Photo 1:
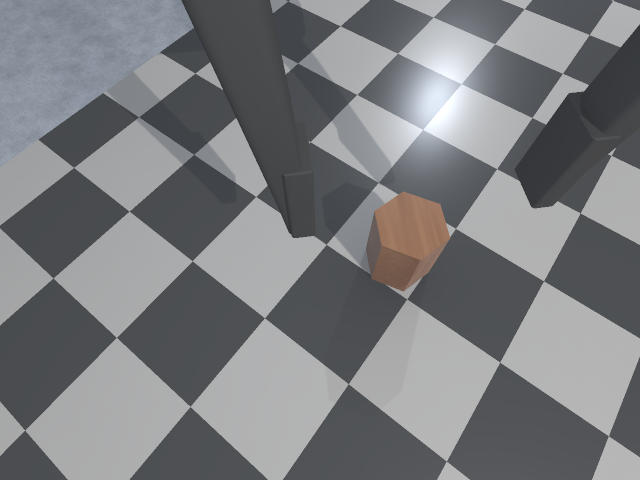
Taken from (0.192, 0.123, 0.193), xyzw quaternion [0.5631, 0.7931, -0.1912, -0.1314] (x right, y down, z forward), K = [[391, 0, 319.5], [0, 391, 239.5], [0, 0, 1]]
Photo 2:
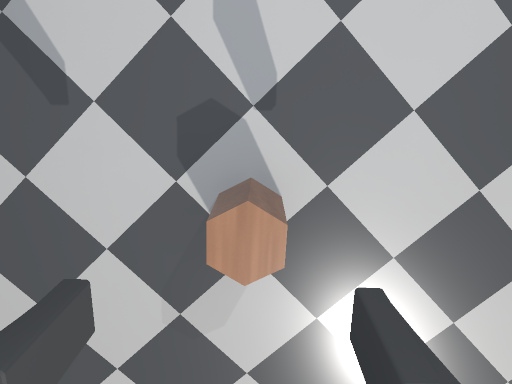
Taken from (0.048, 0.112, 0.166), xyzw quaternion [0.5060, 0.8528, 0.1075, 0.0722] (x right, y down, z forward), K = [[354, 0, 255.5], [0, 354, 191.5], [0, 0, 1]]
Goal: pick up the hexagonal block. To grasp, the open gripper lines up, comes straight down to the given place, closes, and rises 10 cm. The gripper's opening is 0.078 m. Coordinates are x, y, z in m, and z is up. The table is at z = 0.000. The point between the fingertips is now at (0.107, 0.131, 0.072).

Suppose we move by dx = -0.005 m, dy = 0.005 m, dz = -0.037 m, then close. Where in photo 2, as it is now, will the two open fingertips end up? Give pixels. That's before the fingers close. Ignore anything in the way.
(151, 249) and (346, 255)

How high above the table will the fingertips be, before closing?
0.036 m

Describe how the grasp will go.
It's held firmly, and lifts cleanly.

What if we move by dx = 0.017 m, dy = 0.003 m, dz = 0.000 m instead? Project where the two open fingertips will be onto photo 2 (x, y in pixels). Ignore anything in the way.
(82, 352) and (331, 360)

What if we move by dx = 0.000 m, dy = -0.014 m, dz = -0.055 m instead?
(121, 223) and (295, 228)
